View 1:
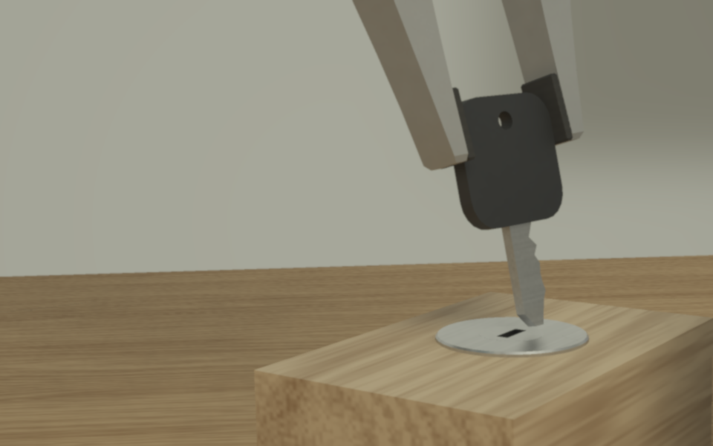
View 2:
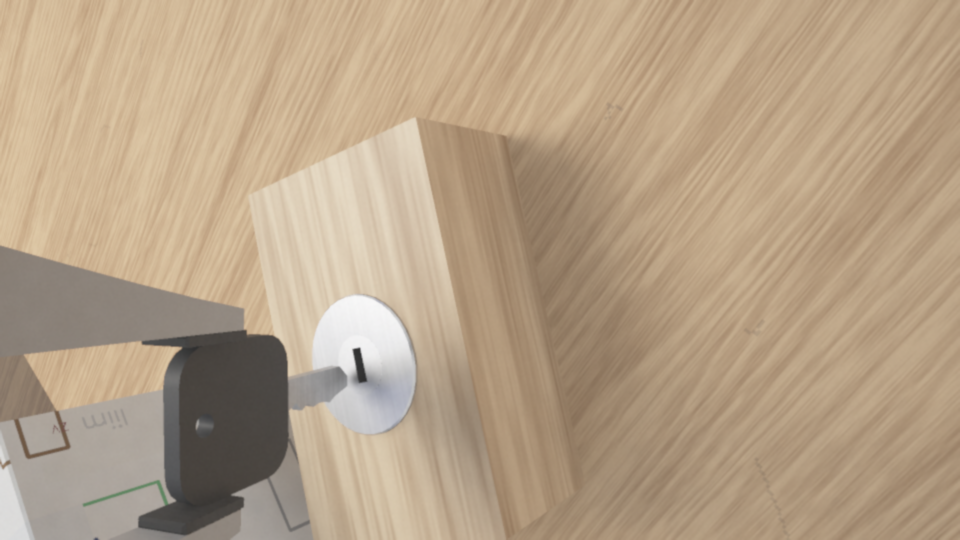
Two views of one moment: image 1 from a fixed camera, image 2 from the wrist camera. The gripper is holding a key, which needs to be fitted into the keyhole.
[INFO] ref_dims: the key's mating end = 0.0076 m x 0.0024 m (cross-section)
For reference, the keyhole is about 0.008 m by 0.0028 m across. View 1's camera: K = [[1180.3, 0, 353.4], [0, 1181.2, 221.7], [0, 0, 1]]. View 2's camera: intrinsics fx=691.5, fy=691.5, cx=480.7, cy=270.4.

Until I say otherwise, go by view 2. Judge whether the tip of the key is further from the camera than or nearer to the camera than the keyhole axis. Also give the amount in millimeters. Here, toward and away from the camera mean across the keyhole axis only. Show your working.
View 2: tip at (343, 380), keyhole at (359, 365)
View 1: tip at (535, 325), keyhole at (511, 333)
Let g be the gap along the axis, d the offset away from view 2's camera, and s the offset downward in view 2
s ≈ 2.5 mm
In view 2 it looks 4.3 mm out along the axis: 0.71 g + 0.7 d - 0.01 s = 4.3
In view 1 it looks 1.7 mm out along the axis: 0.97 g - 0.11 d + 0.2 s = 1.7
Solving: g = 1.7 mm, d = 4.4 mm
Answer: 4.4 mm further

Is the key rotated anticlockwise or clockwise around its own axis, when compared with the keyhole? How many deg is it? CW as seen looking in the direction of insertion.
14 deg clockwise

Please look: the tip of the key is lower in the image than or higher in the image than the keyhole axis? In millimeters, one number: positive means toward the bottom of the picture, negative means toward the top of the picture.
2.5

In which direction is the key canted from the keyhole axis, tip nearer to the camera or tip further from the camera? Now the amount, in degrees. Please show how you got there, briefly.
Tip at (343, 380)
30 mm back along its center line: (251, 408)
If it were straight, that would be at (228, 409)
The difference has a component of 19.9 px nearer to the camera
At about 3.25 px/mm, that's 19.9 / 3.25 = 6.1 mm
Its rear end leans asin(6.1 / 30) = 12° that way, so its tip points further from the camera
Answer: 12 deg further
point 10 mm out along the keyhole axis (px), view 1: (511, 286)
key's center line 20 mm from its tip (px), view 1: (519, 231)
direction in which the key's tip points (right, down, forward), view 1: [0.17, 0.98, -0.01]
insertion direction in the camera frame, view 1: [0.03, 0.99, 0.14]
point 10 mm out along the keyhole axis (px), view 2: (326, 372)
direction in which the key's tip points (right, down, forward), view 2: [0.38, -0.03, 0.92]
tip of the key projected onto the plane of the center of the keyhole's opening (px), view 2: (348, 379)
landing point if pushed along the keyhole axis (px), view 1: (535, 333)

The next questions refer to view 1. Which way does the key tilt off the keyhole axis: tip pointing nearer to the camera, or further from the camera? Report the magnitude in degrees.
7 deg nearer

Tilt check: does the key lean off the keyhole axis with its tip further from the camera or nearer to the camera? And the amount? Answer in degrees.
7 deg nearer

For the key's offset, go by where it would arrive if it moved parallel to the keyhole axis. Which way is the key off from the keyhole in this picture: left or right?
right

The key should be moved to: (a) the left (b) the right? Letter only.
a
